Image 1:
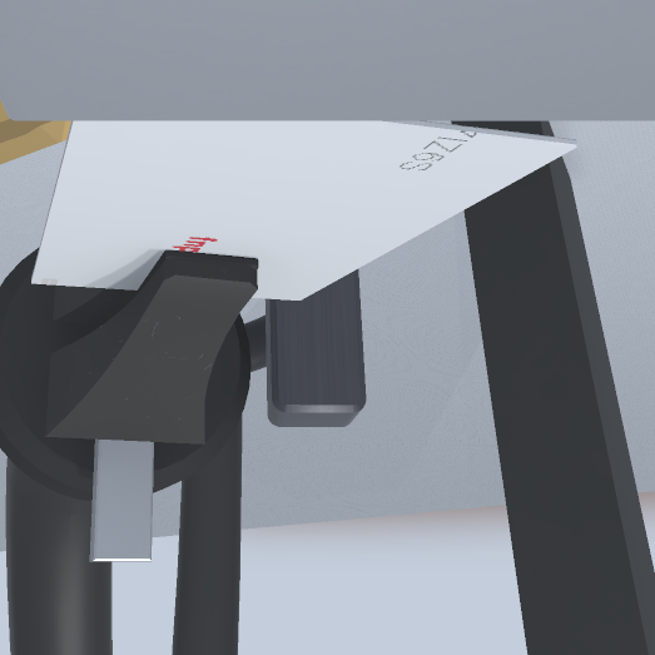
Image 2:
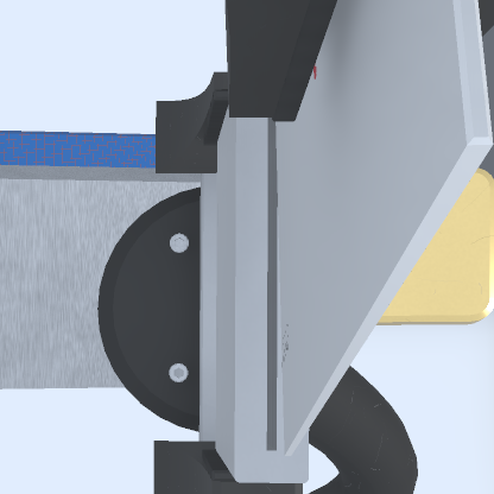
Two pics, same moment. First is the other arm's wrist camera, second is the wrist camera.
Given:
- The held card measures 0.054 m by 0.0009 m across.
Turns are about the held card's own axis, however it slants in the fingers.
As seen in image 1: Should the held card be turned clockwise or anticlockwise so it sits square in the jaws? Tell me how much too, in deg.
1 degree clockwise
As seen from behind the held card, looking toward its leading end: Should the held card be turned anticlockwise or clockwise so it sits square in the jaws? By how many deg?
1 degree anticlockwise
